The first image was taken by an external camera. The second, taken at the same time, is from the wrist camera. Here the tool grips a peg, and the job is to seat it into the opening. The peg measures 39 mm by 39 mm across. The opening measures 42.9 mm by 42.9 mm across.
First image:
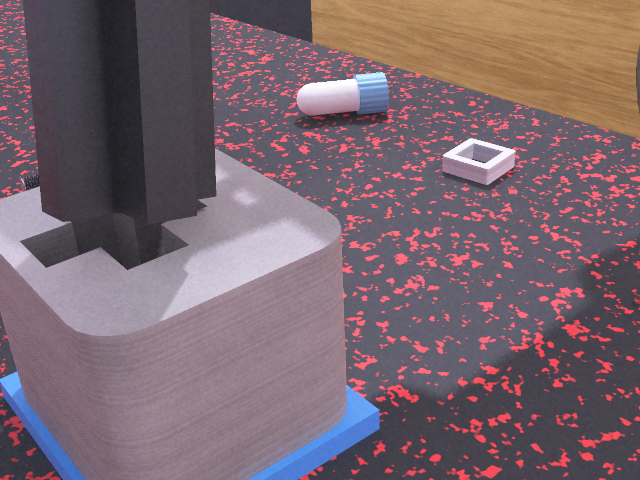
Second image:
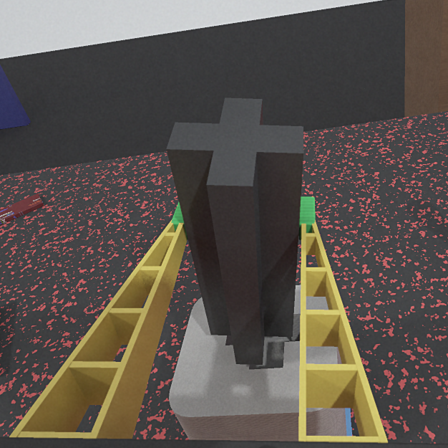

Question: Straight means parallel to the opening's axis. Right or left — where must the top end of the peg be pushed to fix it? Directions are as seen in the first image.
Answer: It must be pushed to the left.
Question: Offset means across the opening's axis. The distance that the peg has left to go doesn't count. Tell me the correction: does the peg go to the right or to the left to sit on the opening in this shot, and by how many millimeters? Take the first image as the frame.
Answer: To the left, 4.6 millimeters
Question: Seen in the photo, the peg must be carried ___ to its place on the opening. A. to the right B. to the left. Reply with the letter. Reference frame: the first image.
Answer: B
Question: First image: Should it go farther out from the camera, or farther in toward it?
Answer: Farther out from the camera, 5.6 mm.
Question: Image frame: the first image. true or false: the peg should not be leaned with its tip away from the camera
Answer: false
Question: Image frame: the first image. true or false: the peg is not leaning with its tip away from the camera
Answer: true
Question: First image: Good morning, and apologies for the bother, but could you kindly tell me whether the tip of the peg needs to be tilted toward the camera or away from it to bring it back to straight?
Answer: Away
